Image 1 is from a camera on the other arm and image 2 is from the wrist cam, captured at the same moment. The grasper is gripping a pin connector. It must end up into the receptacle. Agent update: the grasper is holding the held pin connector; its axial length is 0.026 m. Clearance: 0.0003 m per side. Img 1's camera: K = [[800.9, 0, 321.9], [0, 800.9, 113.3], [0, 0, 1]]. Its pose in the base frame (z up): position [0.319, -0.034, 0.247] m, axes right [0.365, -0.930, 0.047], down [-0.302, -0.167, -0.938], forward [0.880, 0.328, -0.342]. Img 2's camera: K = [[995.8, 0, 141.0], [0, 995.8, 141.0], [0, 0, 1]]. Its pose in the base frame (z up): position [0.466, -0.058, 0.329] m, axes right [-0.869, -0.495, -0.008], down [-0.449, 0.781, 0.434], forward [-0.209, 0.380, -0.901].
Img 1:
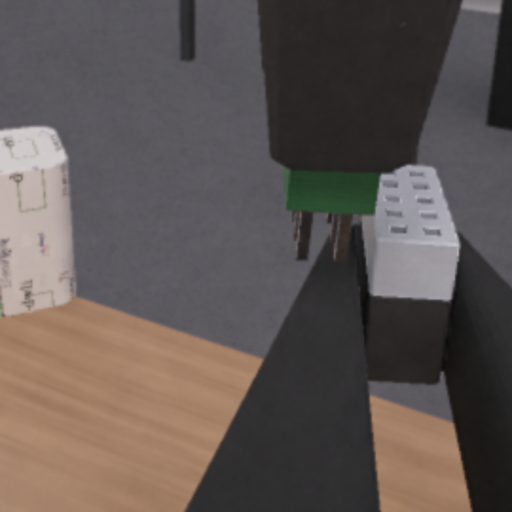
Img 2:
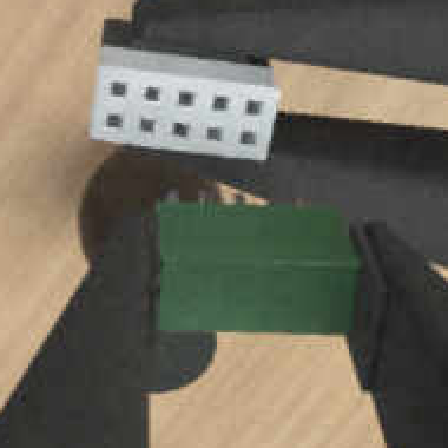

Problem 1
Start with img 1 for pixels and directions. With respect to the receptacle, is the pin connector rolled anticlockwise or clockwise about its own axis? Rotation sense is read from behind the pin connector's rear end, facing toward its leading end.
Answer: Anticlockwise
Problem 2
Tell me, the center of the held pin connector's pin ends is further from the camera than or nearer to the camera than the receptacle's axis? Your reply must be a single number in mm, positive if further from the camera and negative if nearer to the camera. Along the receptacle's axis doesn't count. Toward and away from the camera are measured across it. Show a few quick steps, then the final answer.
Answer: Img 1: leading end at (314, 220), receptacle at (408, 198)
Img 2: leading end at (236, 212), receptacle at (183, 115)
Let g be the gap along the axis, d the offset away from img 1's camera, and s the offset to the right in img 1
s ≈ -13.7 mm
In img 1 it looks -4.9 mm out along the axis: 0.9 g + 0.43 d + 0.03 s = -4.9
In img 2 it looks 6.9 mm across the axis (right is positive): -0.94 d + 0.33 s = 6.9
Solving: g = 0.8 mm, d = -12.2 mm
Answer: -12.2
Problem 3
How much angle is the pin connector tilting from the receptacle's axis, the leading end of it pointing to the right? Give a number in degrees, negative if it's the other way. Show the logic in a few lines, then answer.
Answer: Leading end at (314, 220)
10 mm back along its center line: (321, 157)
If it were straight, that would be at (319, 156)
The difference has a component of 2.9 px to the right
At about 7.2 px/mm, that's 2.9 / 7.2 = 0.4 mm
Its rear end leans asin(0.4 / 10) = 2° that way, so its leading end points to the left
Answer: -2
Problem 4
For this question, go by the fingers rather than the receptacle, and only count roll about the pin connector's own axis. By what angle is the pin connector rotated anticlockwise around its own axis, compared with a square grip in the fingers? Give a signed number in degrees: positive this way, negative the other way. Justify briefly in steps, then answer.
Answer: Across its leading end, its midline runs from (291, 219) to (336, 221)
Square in the fingers, that would run from (291, 219) to (336, 221)
So it's rolled about 0°
Answer: 0
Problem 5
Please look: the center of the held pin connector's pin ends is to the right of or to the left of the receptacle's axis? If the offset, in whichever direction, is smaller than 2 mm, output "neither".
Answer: Left
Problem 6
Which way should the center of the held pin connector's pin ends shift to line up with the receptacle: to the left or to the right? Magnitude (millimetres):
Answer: Right, 13.7 mm
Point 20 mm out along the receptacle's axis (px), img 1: (423, 76)
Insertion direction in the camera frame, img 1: [-0.07, 0.94, 0.34]
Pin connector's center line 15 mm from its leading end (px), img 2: (248, 259)
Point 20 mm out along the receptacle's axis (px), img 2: (188, 173)
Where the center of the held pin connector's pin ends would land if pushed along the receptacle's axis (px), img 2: (236, 210)
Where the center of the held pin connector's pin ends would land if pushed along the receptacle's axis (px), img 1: (313, 224)
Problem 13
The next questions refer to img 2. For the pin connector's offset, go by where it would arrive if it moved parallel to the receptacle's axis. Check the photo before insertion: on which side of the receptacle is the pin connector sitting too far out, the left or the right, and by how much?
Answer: The right, 6.1 mm
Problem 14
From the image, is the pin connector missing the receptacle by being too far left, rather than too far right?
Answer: No
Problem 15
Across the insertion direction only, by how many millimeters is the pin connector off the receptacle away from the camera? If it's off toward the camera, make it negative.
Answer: +17.3 mm
